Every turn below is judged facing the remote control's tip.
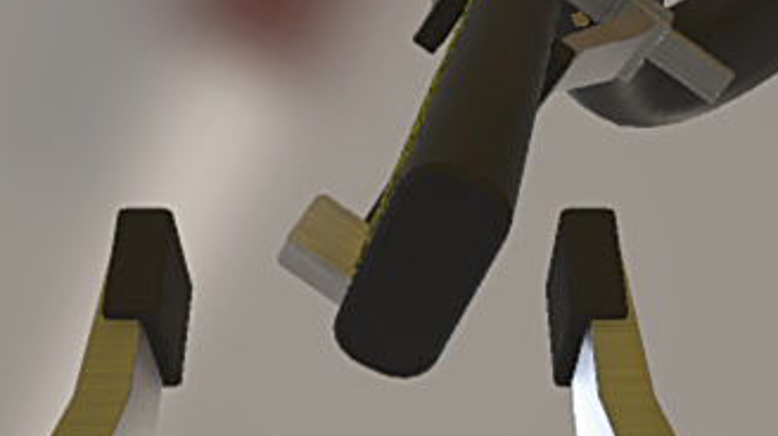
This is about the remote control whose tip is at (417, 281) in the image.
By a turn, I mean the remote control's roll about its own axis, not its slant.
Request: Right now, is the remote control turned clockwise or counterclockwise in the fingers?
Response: counterclockwise
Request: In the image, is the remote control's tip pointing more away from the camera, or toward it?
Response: toward
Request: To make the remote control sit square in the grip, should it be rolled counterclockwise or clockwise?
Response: clockwise
